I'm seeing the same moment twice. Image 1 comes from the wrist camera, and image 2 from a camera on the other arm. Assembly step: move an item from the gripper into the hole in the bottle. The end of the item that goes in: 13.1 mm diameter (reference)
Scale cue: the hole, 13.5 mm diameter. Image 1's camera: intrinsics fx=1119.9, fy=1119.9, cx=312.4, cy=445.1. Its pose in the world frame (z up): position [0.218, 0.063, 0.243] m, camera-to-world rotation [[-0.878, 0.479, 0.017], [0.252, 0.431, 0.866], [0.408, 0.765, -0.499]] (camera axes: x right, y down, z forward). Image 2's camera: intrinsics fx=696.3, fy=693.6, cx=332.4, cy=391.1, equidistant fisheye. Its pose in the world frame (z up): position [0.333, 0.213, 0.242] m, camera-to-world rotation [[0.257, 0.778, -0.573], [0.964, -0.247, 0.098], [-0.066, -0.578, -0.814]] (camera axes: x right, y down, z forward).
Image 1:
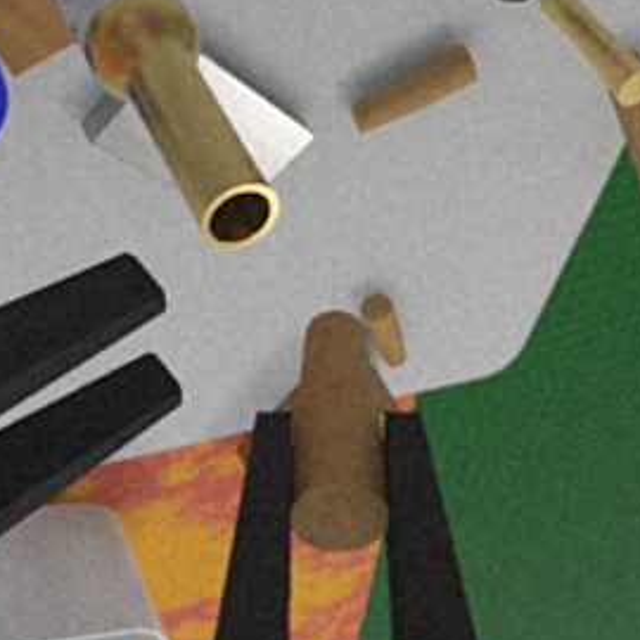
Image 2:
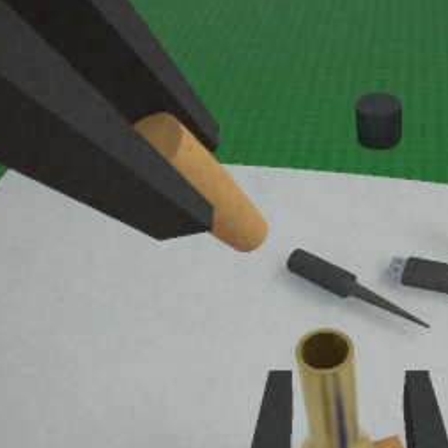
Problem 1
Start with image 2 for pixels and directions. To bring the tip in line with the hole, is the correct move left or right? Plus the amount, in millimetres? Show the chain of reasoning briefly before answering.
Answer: Tip at (248, 232), hole at (324, 350)
Gap along the axis ≈ 45.0 mm
Pushed straight in, it lands at (273, 352)
Its miss has a component of 50.9 px left
Scale that way ≈ 3.58 px/mm
Offset = 50.9 / 3.58 = 14.2 mm
So: right, 14.2 mm
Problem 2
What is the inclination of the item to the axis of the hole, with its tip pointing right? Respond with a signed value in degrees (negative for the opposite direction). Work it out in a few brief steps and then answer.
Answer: Tip at (248, 232)
30 mm back along its center line: (183, 175)
If it were straight, that would be at (226, 125)
The difference has a component of 47.8 px left
At about 4.99 px/mm, that's 47.8 / 4.99 = 9.6 mm
Its tail end leans asin(9.6 / 30) = 19° that way, so its tip points right
So: 19
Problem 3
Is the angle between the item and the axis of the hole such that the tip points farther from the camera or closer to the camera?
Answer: farther
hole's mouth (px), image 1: (240, 217)
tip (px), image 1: (335, 334)
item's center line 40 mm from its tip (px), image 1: (339, 504)
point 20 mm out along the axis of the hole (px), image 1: (279, 287)
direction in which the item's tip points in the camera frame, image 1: [0.00, -0.67, 0.74]
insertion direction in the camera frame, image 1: [-0.41, -0.76, 0.50]
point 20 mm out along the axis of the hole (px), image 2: (318, 301)
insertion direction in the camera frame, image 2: [0.07, 0.58, 0.81]
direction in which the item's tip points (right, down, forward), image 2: [0.32, 0.18, 0.93]
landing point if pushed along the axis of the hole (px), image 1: (234, 163)
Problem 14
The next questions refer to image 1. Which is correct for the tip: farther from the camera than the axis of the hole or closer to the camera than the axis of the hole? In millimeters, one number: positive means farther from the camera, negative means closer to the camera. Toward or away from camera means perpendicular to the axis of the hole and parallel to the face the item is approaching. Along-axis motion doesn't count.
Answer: -13.7
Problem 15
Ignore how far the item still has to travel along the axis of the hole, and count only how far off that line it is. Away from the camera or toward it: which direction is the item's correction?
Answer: Away from the camera.
